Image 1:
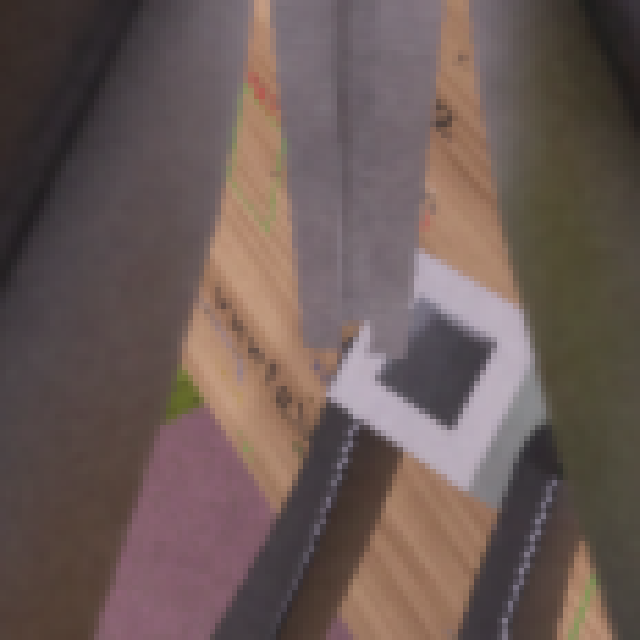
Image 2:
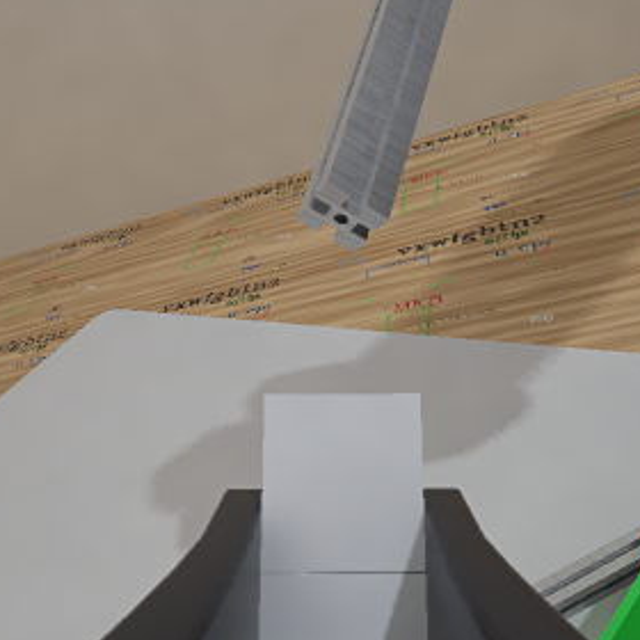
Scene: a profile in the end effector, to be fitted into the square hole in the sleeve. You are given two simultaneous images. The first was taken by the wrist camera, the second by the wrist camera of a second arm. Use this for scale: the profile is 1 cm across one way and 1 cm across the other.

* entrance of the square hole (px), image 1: x=435, y=361
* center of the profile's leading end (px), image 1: x=358, y=298
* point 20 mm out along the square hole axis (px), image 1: x=383, y=319
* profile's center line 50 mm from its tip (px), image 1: x=360, y=133
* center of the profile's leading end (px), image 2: x=341, y=219
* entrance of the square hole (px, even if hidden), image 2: x=342, y=414
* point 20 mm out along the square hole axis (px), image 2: x=341, y=275
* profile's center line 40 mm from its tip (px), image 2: x=403, y=27
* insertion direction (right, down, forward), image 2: [0.00, 0.97, -0.23]
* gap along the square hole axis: 0.0286 m
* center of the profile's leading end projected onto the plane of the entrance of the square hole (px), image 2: x=342, y=414
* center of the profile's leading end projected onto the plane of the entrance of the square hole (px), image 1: x=435, y=361

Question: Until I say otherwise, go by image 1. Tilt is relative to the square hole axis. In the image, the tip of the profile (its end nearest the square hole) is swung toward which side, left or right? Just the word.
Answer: left

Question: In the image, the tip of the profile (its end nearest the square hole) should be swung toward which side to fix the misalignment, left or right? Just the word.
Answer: right

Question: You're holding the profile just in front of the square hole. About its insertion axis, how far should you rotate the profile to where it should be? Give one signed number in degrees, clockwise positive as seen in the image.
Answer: +27°

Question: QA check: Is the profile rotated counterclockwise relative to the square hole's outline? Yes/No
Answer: Yes

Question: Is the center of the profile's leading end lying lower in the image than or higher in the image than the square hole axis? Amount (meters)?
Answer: 0.0000 m
